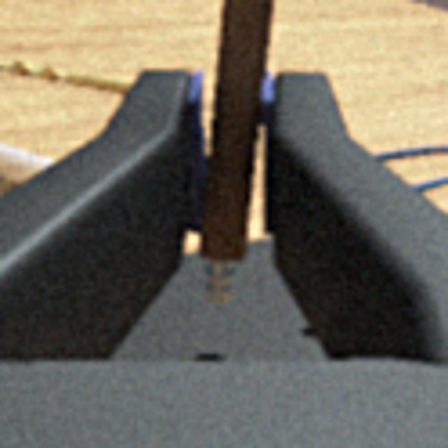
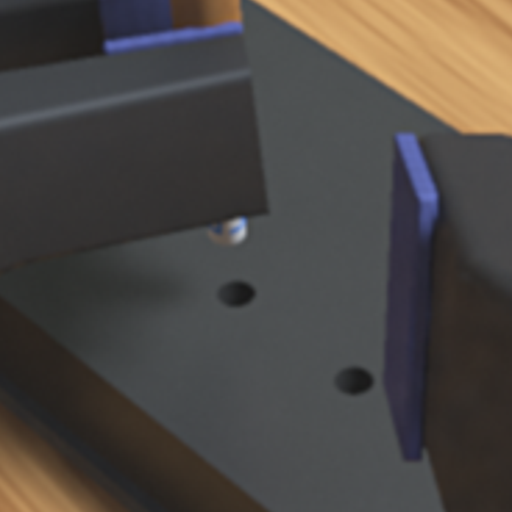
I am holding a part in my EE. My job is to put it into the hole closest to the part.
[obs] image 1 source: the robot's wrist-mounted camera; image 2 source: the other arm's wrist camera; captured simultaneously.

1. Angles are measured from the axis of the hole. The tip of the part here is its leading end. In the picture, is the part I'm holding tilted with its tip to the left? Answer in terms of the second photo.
No
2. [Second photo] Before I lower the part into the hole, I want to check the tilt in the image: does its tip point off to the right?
Yes
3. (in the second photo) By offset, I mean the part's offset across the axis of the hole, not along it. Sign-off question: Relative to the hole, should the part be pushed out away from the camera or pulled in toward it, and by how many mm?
Out away from the camera, 1.1 mm
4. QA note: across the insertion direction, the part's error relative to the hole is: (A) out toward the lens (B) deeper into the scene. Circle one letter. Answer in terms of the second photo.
A
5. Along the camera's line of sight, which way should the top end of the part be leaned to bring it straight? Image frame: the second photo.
Away from the camera
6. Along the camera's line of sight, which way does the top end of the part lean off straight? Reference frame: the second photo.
Toward the camera
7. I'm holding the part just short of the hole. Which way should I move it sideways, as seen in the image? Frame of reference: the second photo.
Right.
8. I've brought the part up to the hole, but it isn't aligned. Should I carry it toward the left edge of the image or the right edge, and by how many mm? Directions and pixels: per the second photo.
The right edge, 0.7 mm
